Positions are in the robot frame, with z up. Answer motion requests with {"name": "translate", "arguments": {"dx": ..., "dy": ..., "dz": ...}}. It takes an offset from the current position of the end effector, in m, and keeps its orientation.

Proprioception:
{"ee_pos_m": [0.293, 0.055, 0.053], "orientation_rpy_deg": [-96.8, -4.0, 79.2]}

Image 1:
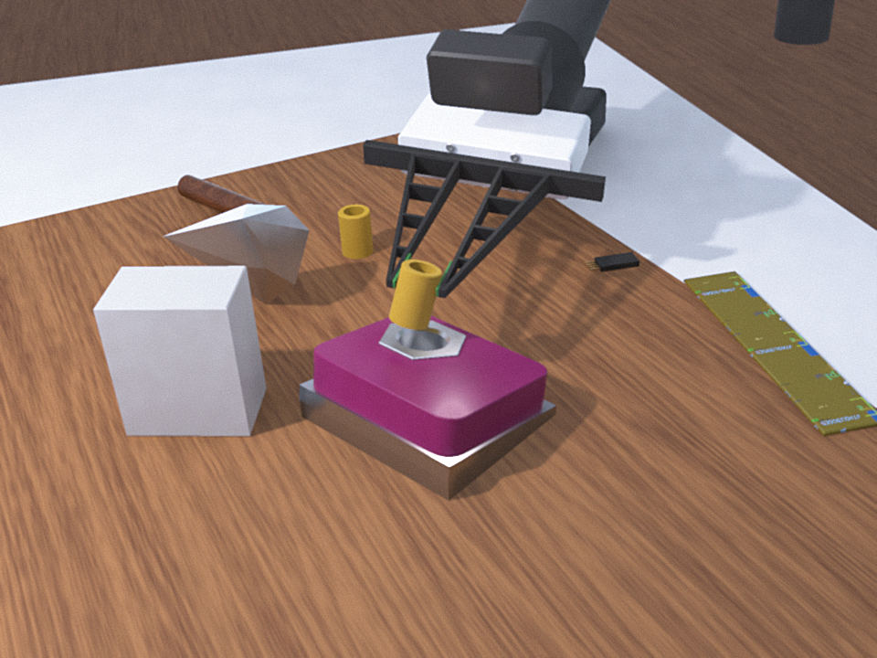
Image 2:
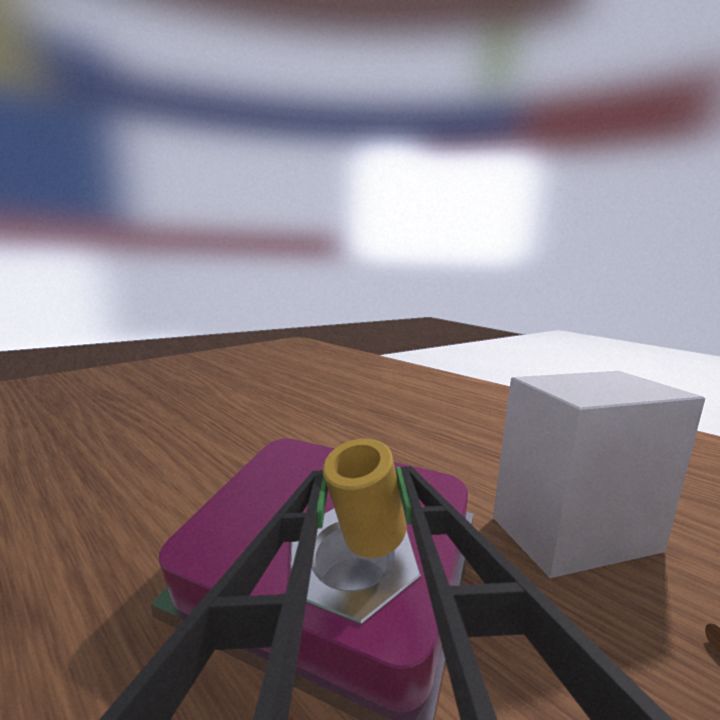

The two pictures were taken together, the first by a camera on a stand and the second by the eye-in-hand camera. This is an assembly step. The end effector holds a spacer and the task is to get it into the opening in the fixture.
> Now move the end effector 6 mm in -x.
{"name": "translate", "arguments": {"dx": -0.006, "dy": 0.000, "dz": 0.000}}
